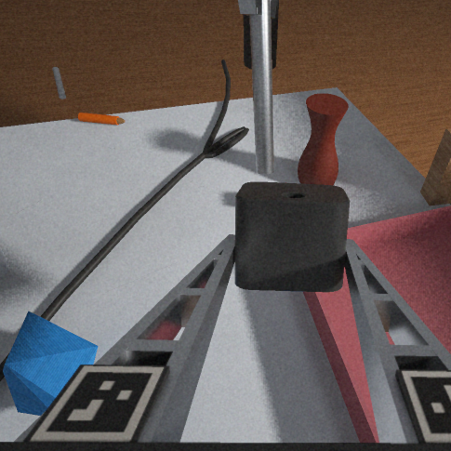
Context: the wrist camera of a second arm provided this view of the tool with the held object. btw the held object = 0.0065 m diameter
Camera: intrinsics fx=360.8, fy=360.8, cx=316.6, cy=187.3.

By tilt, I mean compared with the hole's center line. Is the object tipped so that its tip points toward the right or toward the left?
Its tip points toward the right.

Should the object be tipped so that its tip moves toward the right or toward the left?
Its tip should move toward the left.

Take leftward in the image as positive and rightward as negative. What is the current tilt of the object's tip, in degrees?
-3.0°

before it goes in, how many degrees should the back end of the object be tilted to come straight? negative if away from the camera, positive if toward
-7.7°

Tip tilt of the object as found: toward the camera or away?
As found, the tip is tilted 7.7° away from the camera.

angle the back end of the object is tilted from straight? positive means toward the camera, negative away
+7.7°

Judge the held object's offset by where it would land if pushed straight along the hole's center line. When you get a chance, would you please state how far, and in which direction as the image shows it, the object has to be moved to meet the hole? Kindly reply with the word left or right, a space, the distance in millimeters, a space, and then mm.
right 10.6 mm
